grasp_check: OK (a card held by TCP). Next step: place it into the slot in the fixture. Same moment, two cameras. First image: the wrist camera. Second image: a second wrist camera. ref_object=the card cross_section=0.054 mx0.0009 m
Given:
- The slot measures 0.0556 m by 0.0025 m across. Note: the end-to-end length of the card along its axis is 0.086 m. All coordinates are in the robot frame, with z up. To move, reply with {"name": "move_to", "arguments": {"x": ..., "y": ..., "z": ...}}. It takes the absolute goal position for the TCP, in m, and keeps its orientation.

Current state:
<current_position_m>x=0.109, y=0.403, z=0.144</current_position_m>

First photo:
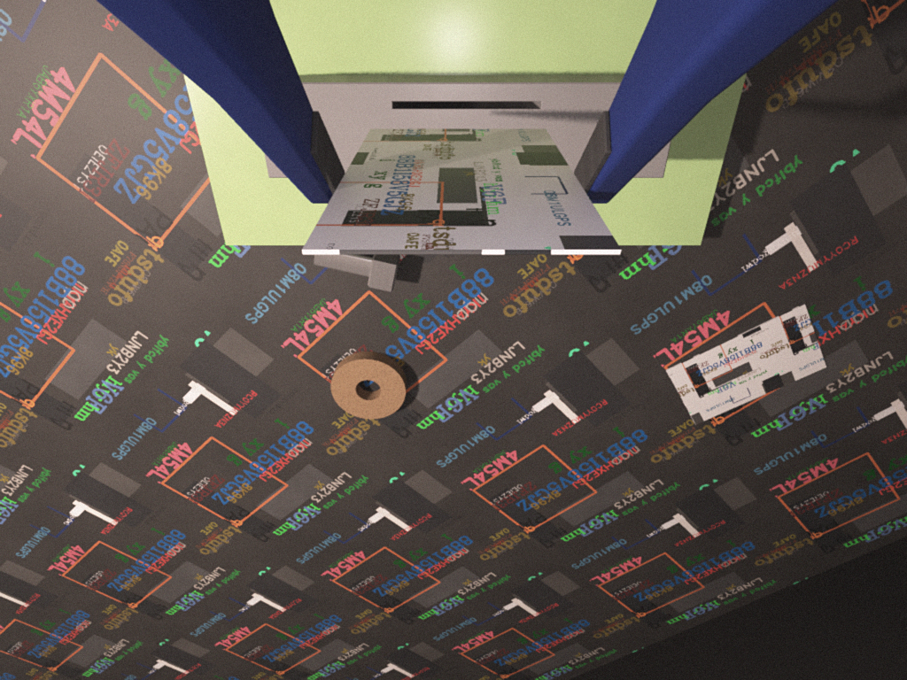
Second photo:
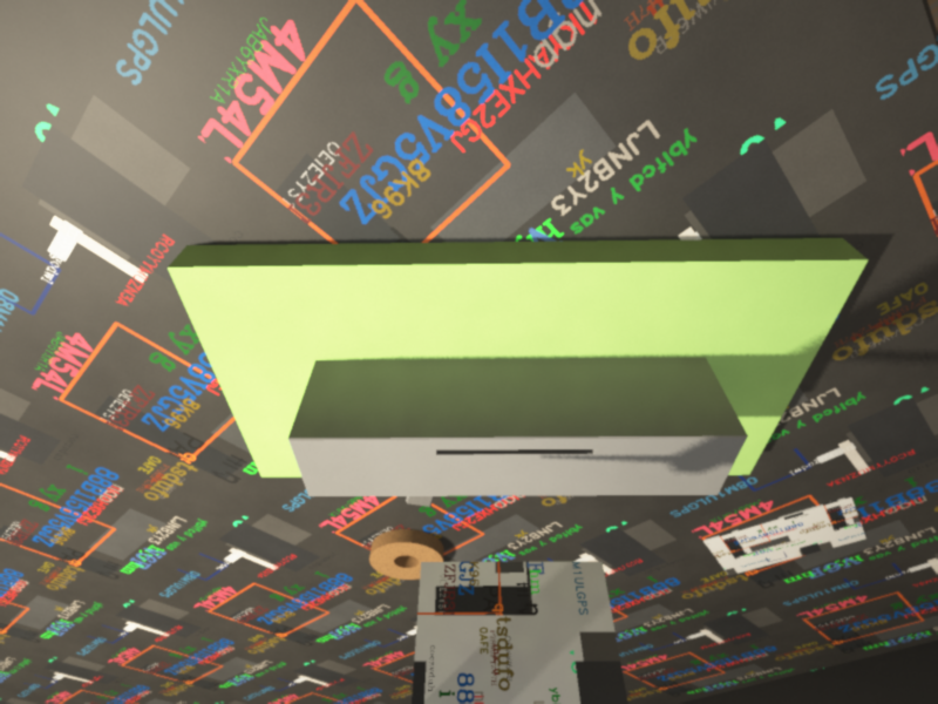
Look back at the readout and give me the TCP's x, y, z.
x=0.109, y=0.403, z=0.144
